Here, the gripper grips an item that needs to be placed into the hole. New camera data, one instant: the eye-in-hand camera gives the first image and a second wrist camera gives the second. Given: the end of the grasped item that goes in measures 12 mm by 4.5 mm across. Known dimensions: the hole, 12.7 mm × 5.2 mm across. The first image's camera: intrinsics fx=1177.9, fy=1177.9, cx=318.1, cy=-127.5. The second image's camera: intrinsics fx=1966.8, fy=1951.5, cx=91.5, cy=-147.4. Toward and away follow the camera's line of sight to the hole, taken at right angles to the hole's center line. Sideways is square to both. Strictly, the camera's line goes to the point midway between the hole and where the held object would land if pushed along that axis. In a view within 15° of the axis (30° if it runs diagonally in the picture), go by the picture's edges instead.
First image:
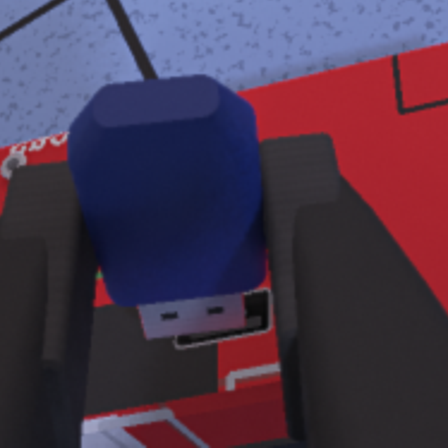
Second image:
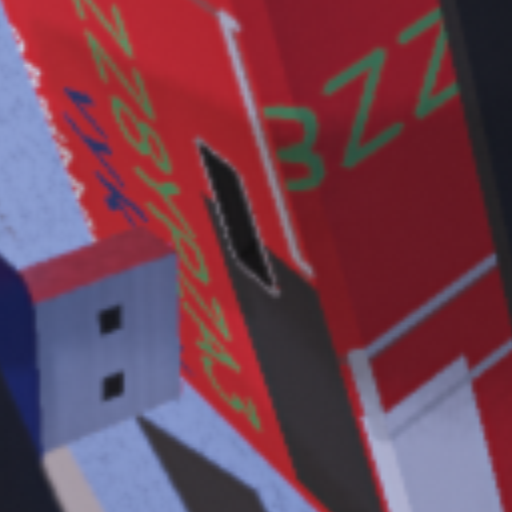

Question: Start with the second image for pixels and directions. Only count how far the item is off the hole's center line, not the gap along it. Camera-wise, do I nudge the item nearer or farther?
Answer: farther
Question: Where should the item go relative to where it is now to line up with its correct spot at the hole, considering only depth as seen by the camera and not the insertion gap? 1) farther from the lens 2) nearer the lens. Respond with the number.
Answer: 1
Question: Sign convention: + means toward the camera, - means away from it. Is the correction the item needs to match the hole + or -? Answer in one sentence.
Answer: The correction is -.
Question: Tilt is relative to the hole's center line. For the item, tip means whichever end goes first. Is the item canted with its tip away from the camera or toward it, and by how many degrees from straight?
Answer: Tip away from the camera, 14.1°
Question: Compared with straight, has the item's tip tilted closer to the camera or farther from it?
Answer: Farther from the camera.
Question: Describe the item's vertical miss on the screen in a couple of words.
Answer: Too far down
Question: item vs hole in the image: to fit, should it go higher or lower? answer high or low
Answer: high
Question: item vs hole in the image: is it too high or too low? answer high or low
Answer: low
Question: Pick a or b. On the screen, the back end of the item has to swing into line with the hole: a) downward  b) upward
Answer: a
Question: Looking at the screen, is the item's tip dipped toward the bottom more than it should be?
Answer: Yes
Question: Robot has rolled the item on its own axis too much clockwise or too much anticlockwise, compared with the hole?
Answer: anticlockwise
